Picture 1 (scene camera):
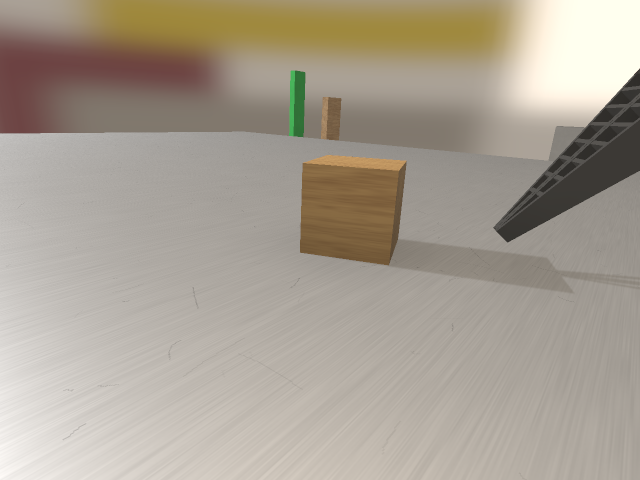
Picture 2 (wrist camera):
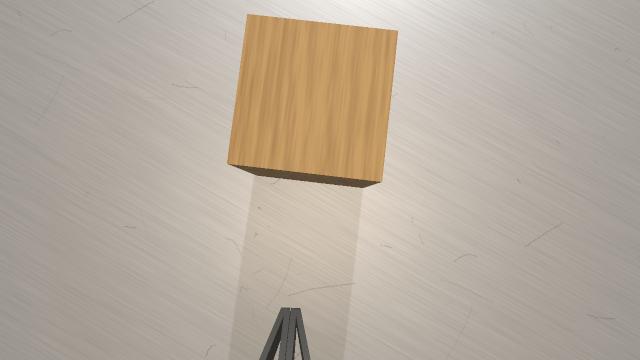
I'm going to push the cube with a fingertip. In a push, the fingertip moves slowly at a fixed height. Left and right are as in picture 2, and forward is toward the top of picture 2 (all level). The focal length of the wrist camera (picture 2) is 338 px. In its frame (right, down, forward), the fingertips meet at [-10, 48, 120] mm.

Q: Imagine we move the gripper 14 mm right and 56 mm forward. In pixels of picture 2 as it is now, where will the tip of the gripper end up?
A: [329, 157]

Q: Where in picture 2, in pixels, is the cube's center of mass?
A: [315, 115]

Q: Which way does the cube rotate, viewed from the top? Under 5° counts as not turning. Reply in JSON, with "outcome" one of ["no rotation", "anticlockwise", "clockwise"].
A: {"outcome": "anticlockwise"}

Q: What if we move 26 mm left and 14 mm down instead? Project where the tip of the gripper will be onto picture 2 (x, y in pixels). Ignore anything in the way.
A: [229, 301]

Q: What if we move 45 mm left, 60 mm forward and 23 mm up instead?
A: [133, 133]
